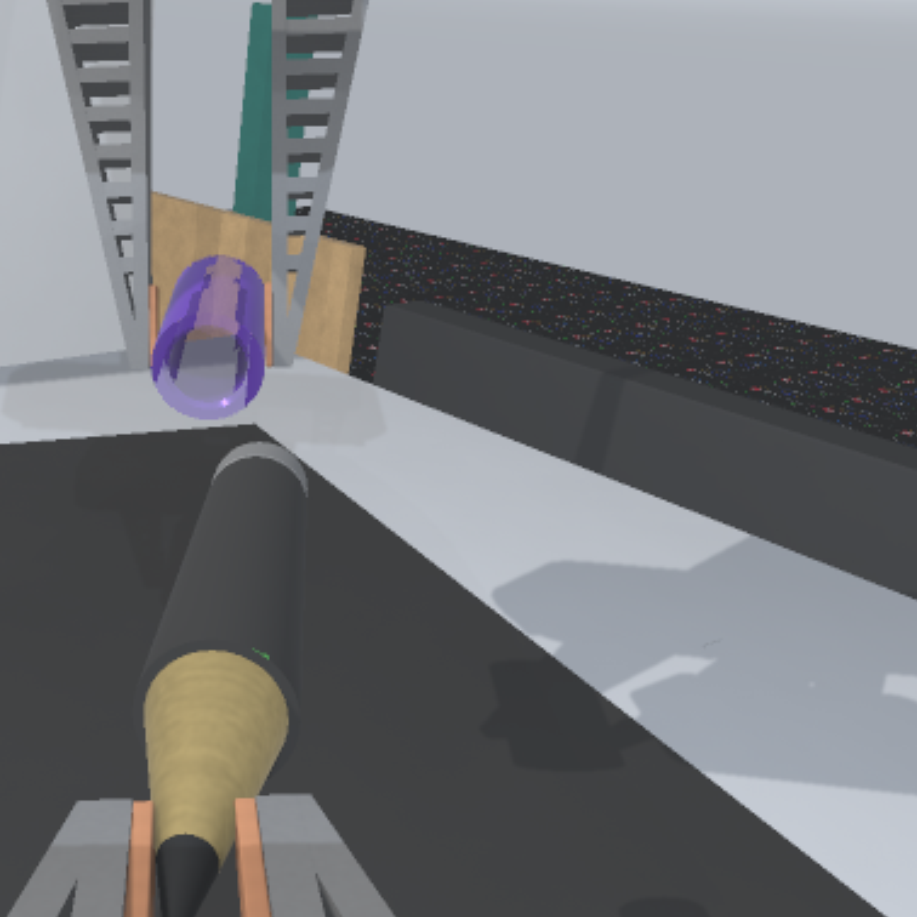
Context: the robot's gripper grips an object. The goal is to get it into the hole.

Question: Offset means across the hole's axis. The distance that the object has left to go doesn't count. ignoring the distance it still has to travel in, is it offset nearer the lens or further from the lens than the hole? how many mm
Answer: further from the lens, 1.8 mm

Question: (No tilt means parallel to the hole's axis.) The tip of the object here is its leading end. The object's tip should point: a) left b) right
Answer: a

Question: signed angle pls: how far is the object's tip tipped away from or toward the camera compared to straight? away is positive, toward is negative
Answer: +11°

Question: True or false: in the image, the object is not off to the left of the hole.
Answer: True

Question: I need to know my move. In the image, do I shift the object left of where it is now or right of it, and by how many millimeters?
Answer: Left of it, 11.6 mm
